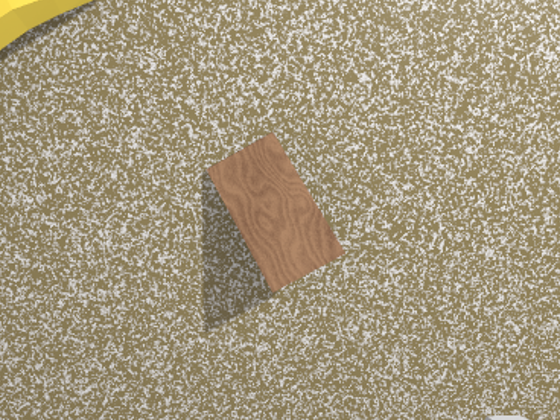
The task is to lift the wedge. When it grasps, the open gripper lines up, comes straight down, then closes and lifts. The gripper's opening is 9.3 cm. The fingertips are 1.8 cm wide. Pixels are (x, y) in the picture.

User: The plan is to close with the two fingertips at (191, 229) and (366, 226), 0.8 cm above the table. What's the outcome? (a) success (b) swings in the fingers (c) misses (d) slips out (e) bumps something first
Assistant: a
